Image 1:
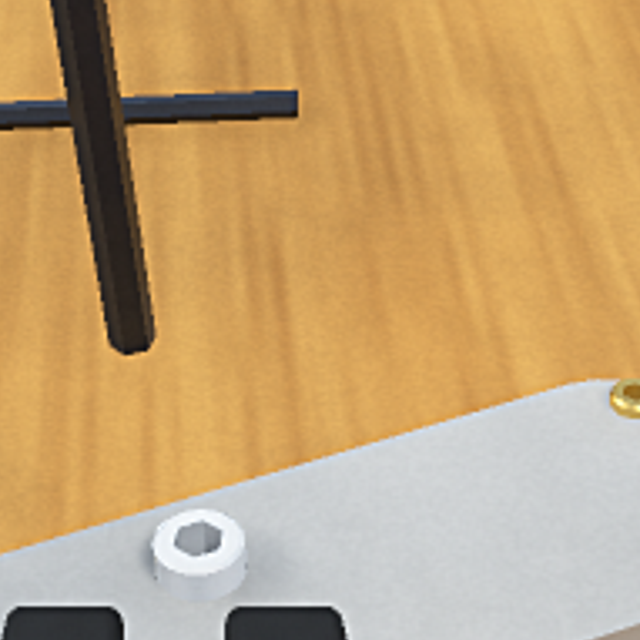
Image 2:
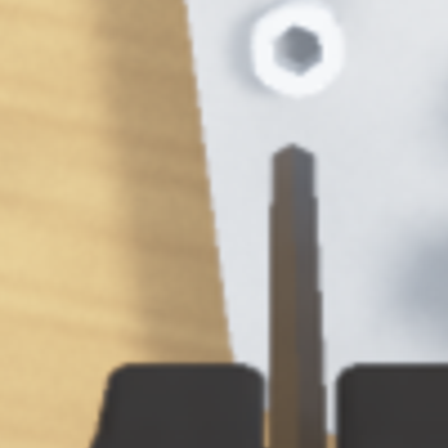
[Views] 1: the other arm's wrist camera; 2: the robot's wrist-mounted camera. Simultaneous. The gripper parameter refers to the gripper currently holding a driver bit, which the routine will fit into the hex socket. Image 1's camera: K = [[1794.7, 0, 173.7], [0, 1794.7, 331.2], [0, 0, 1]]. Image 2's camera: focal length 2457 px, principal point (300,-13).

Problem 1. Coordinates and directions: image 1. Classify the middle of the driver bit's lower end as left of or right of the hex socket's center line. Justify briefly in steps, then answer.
Tip at (133,342), hex socket at (198,538)
Gap along the axis ≈ 23.9 mm
Pushed straight in, it lands at (156,544)
Its miss has a component of 42.0 px left
Scale that way ≈ 10.74 px/mm
Offset = 42.0 / 10.74 = 3.9 mm
=> left

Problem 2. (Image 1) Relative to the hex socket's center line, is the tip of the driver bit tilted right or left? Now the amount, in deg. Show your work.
Tip at (133,342)
30 mm back along its center line: (82,31)
If it were straight, that would be at (95,27)
The difference has a component of 13.2 px left
At about 13.38 px/mm, that's 13.2 / 13.38 = 1.0 mm
Its back end leans asin(1.0 / 30) = 2° that way, so its tip points right
=> 2° right

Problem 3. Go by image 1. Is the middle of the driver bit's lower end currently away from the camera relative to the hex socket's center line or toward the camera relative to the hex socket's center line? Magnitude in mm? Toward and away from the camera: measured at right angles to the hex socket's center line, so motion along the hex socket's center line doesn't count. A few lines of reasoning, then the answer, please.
Image 1: tip at (133,342), hex socket at (198,538)
Image 2: tip at (292,165), hex socket at (297,50)
Let g be the gap along the axis, d the offset away from image 1's camera, and s the offset to the right in image 1
s ≈ -3.9 mm
In image 1 it looks 17.0 mm out along the axis: 0.72 g + 0.69 d + 0.01 s = 17.0
In image 2 it looks -0.3 mm across the axis (right is positive): -0.99 d + 0.14 s = -0.3
Solving: g = 23.9 mm, d = -0.2 mm
=> 0.2 mm toward
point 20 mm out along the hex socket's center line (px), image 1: (182,371)
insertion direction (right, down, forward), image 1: [0.08, 0.79, 0.61]
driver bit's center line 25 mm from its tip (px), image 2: (294,275)
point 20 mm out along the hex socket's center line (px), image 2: (297,106)
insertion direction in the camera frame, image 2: [0.00, -0.21, 0.98]
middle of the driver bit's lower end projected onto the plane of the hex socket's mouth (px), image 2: (293,92)

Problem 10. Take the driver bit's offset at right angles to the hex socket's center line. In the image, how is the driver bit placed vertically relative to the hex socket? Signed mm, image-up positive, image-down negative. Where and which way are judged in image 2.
-3.9 mm
